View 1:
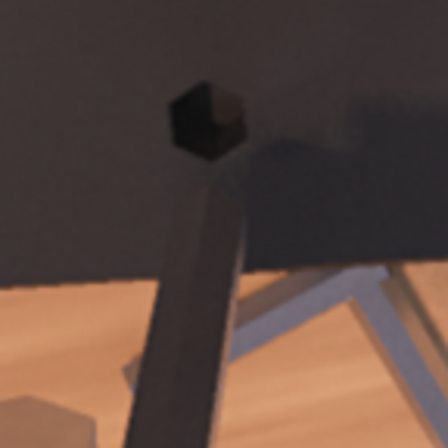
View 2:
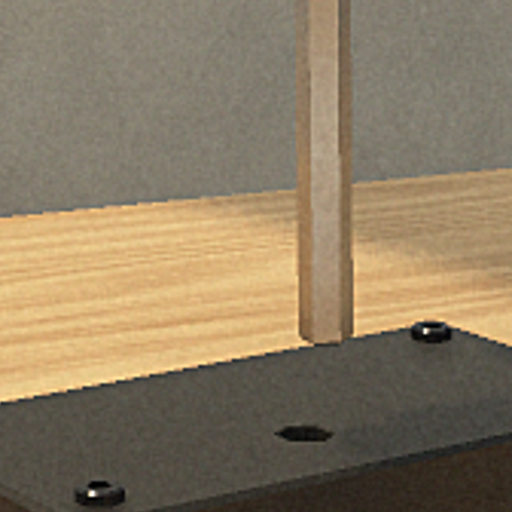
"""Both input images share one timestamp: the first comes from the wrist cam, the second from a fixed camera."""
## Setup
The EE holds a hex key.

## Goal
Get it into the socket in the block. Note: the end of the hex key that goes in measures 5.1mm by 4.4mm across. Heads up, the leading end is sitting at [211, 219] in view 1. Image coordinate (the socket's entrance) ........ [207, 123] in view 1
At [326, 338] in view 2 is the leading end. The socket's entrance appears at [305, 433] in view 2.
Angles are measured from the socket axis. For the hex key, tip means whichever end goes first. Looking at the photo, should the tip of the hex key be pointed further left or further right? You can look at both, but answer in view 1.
It should be pointed further left.
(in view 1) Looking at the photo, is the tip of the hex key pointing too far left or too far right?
It's pointing too far right.
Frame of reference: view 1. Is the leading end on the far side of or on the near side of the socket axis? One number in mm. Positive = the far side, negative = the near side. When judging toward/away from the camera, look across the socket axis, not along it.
2.6
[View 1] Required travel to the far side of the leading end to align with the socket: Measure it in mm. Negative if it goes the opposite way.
-2.6
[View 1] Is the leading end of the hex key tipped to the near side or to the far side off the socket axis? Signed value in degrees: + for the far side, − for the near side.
-1.8
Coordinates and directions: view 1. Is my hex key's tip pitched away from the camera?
No.
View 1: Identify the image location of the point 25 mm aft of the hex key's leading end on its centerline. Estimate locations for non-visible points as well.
[175, 415]
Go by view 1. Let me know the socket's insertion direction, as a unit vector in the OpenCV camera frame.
[-0.03, -0.59, 0.81]
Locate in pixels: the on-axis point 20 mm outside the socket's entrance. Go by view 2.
[307, 226]
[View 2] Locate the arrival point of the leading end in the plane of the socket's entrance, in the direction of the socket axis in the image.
[324, 440]
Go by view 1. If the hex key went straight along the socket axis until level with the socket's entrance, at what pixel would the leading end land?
[216, 162]
